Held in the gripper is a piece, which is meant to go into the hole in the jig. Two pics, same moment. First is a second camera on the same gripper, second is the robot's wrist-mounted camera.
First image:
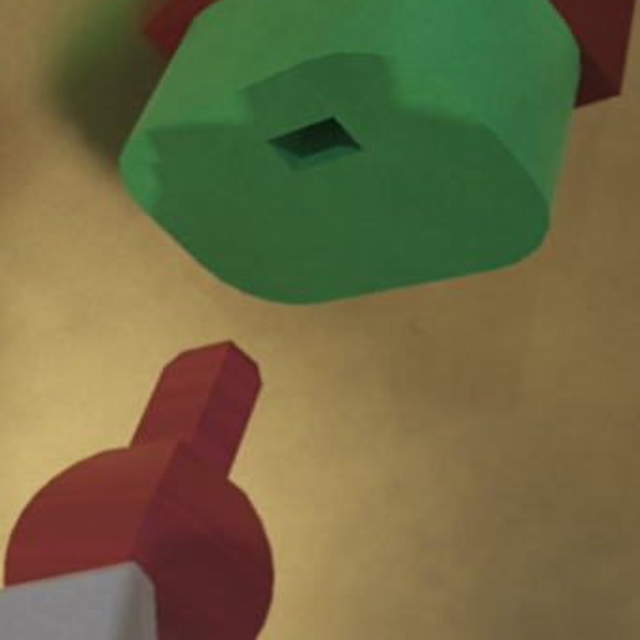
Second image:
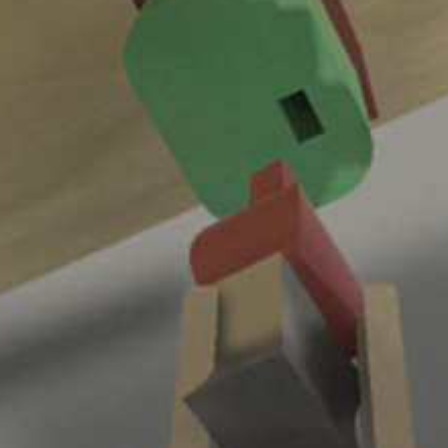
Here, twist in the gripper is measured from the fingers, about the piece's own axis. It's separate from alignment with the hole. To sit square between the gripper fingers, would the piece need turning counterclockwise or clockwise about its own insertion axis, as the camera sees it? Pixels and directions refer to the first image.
Clockwise
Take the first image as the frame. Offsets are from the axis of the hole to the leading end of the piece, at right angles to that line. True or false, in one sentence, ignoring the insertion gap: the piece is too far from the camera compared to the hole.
True, it is too far from the camera.
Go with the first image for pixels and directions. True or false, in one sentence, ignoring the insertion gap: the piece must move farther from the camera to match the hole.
False, it must not move farther from the camera.
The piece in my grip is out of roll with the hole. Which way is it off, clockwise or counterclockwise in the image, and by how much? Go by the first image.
Counterclockwise, by 3°.
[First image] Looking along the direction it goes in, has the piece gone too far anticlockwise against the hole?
Yes
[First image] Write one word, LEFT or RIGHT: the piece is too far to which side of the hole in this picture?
LEFT
